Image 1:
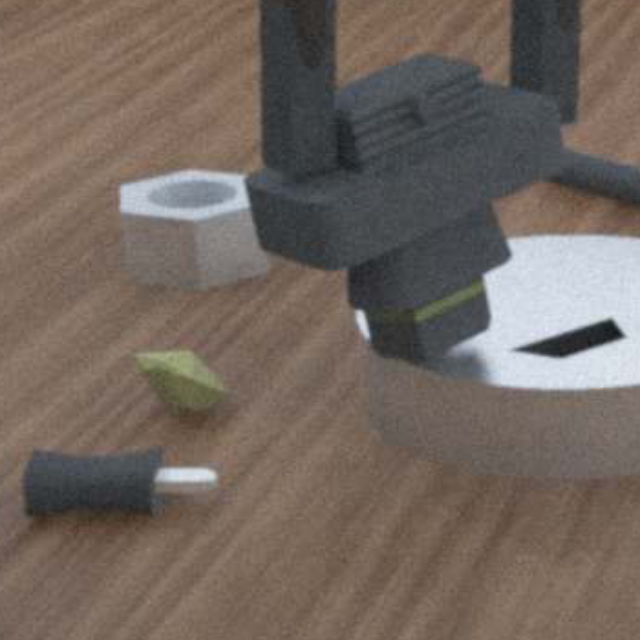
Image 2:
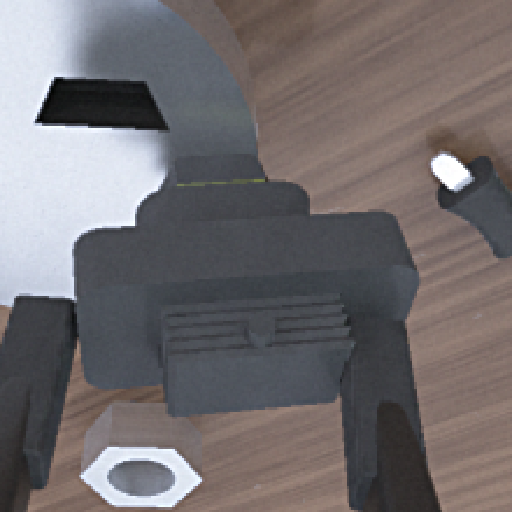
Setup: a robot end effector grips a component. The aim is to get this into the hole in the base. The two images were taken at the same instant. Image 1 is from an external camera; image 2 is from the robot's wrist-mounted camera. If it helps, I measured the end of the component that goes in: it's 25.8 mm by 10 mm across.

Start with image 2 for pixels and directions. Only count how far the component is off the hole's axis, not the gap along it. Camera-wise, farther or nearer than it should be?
Farther
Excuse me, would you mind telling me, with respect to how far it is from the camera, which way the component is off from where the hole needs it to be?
Too far from the camera
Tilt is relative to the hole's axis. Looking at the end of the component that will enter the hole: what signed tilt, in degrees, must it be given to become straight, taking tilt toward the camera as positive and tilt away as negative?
-3°
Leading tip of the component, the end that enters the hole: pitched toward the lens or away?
Toward the lens
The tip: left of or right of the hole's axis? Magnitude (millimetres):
Right, 22.4 mm
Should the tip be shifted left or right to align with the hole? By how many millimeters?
Left, 22.4 mm
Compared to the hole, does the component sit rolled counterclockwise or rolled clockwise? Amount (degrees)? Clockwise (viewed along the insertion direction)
Counterclockwise, 1 degree
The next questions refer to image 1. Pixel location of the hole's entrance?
(577, 341)
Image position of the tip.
(444, 339)
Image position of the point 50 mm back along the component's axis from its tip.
(391, 88)
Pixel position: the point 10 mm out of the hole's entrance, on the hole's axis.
(576, 291)
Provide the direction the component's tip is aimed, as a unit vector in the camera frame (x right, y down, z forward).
[0.16, 0.90, 0.42]
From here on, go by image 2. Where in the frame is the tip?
(213, 173)
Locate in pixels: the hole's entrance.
(100, 104)
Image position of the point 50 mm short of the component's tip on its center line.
(257, 377)
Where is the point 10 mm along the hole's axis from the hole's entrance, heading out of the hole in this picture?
(95, 135)
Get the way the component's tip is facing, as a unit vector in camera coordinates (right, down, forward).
[-0.14, -0.79, 0.60]
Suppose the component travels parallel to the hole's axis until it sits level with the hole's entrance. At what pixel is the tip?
(213, 166)
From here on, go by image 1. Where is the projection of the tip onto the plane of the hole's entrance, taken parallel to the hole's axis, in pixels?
(444, 350)
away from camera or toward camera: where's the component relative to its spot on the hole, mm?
toward camera, 3.2 mm
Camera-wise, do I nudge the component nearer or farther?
farther
